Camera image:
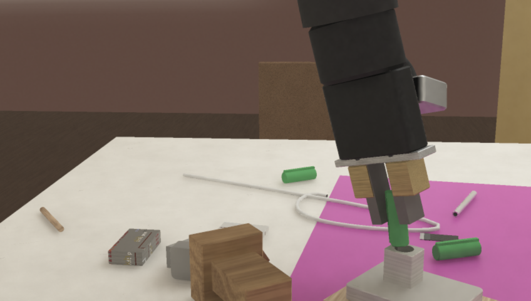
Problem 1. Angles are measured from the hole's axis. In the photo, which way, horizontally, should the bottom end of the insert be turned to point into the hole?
Left
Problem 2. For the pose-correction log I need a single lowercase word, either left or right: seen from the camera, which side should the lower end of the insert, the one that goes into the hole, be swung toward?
left
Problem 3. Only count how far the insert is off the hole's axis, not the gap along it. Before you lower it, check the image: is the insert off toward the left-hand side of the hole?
Yes
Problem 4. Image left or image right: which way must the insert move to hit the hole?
Image right
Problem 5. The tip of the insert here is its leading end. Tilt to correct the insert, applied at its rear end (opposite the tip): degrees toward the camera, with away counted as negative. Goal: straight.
5°
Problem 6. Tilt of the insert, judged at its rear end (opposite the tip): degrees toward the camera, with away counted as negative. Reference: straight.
-5°
